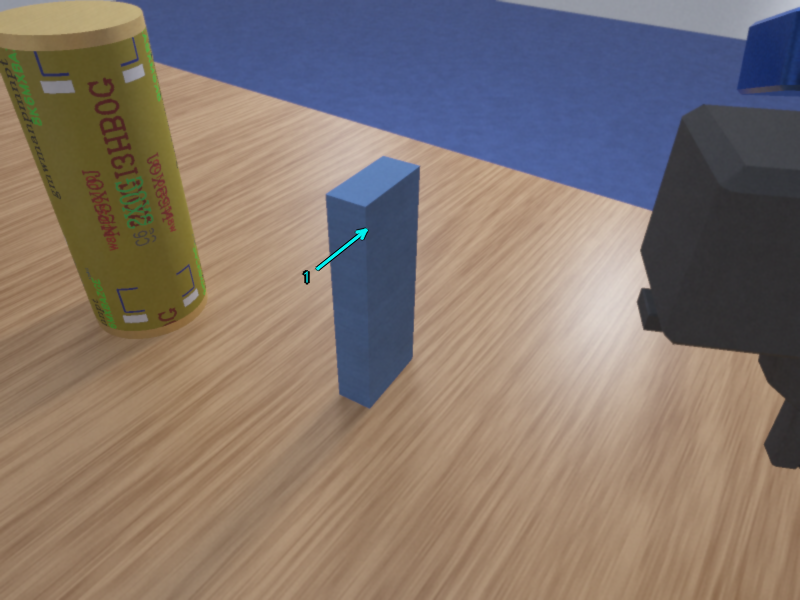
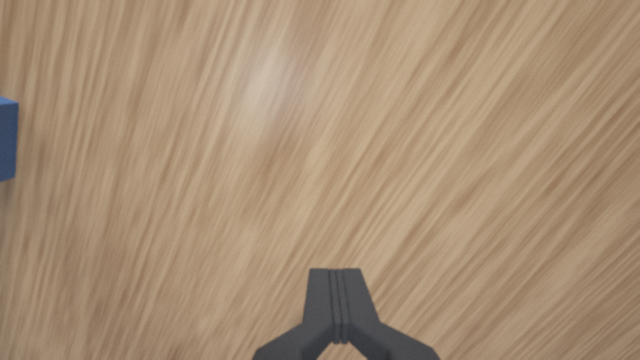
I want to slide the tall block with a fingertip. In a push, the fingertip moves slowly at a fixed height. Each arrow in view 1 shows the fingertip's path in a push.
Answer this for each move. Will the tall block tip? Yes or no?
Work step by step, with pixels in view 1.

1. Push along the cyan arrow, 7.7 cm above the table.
Center of mass: [376, 289]
Path: [317, 268] to [365, 230]
The push is 7.7 cm up, and the edge of the base is 1.8 cm past the center of mass.
Tipping takes table friction over about 0.2, and most tables have more.
Answer: Yes
